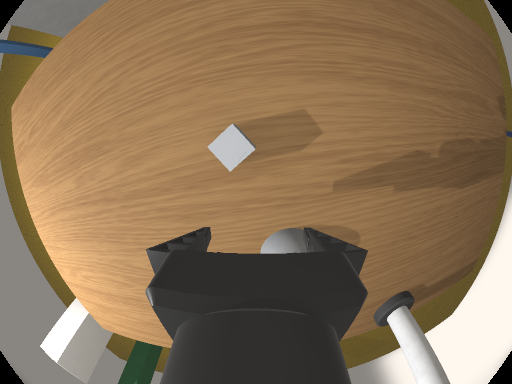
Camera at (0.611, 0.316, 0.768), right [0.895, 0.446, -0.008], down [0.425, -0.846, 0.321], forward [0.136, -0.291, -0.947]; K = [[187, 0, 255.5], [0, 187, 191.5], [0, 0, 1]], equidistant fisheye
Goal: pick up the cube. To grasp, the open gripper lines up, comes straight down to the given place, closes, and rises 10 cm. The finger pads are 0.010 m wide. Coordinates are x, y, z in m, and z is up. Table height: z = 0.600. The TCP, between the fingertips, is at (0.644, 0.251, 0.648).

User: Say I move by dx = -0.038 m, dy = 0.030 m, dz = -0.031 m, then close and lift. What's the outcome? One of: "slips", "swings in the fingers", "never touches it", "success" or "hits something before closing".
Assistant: slips
